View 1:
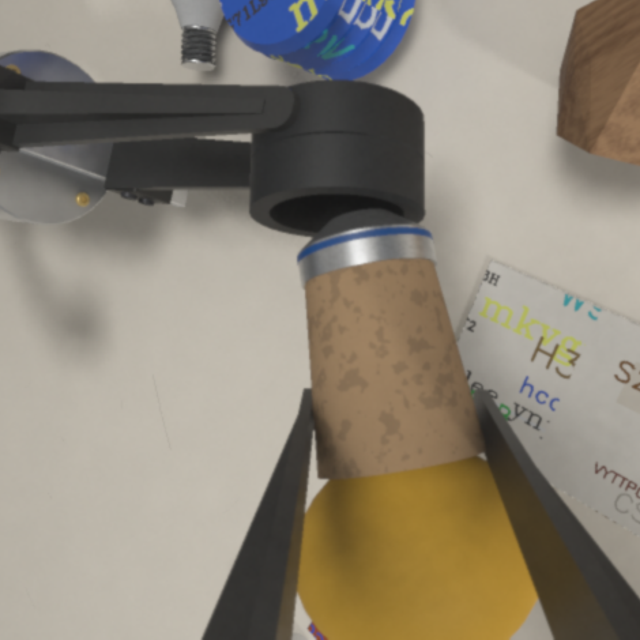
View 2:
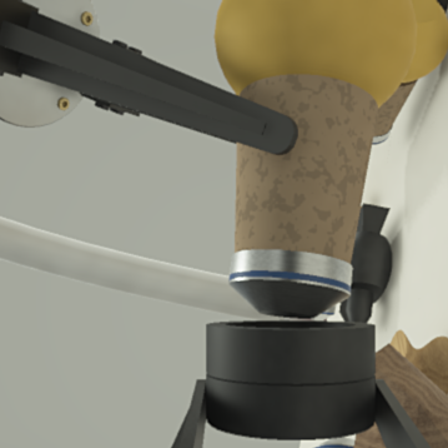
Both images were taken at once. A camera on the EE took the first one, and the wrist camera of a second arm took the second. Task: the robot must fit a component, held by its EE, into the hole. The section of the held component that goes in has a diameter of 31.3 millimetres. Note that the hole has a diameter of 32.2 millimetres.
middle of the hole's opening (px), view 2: (289, 324)
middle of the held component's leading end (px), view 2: (286, 315)
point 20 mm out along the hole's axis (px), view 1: (336, 298)
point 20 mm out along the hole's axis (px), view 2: (289, 243)
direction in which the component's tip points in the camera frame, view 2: [-0.11, 0.99, -0.12]
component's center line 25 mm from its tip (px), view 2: (295, 220)
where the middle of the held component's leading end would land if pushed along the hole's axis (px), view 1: (359, 211)
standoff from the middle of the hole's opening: 2.0 mm
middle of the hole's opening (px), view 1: (337, 215)

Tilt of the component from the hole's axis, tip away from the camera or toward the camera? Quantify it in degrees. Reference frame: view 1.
1 deg toward
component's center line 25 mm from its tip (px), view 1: (377, 325)

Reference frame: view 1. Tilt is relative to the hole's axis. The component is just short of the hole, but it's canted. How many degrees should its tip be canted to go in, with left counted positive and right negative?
-10°

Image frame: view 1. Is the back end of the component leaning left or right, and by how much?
Right, 10°
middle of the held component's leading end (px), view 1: (359, 219)

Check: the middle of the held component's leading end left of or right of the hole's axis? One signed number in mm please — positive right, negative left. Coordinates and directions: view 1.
5.2

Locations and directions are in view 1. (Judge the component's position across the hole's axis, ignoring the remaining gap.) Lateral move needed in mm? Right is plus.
-5.2 mm

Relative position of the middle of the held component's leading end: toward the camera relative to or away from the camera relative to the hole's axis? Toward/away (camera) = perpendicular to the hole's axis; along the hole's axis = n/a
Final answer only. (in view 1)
toward

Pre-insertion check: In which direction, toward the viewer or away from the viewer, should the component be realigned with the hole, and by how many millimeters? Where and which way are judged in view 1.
Away from the viewer, 4.0 mm
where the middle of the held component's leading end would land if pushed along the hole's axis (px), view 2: (286, 322)

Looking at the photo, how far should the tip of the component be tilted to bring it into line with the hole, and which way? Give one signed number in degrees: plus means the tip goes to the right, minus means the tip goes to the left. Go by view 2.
6°

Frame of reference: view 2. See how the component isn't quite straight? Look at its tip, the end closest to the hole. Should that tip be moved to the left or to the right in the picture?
Right

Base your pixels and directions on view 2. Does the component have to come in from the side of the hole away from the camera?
Yes
